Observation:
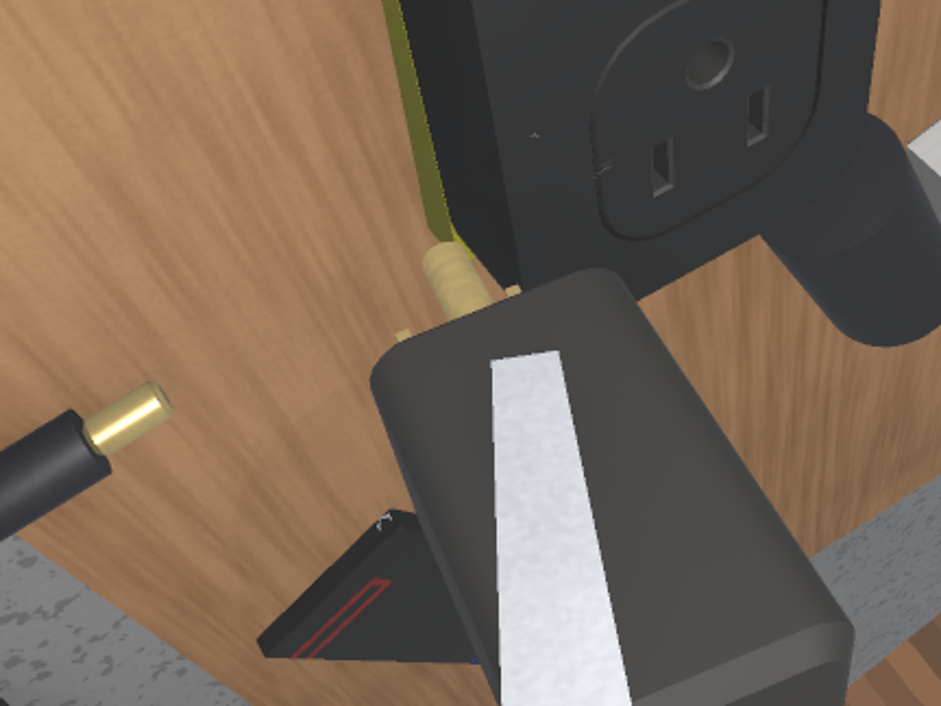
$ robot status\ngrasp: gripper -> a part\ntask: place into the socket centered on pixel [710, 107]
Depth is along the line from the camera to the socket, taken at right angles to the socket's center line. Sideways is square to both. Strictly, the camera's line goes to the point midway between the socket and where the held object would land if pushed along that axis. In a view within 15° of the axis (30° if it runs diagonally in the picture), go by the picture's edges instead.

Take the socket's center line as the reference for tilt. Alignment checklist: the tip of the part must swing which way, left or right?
left
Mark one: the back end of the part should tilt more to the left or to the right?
right
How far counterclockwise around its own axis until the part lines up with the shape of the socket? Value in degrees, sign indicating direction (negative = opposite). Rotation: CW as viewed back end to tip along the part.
0
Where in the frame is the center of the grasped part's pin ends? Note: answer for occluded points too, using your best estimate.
(452, 294)
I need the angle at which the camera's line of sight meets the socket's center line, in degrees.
53°
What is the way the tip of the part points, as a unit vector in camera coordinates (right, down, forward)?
[-0.31, -0.69, 0.65]
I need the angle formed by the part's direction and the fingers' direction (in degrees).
17°
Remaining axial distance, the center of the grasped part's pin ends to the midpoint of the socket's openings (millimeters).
2 mm
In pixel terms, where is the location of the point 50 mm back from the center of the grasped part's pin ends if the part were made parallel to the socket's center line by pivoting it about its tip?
(745, 668)
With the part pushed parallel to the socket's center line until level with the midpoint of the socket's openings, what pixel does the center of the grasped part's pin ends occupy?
(442, 282)
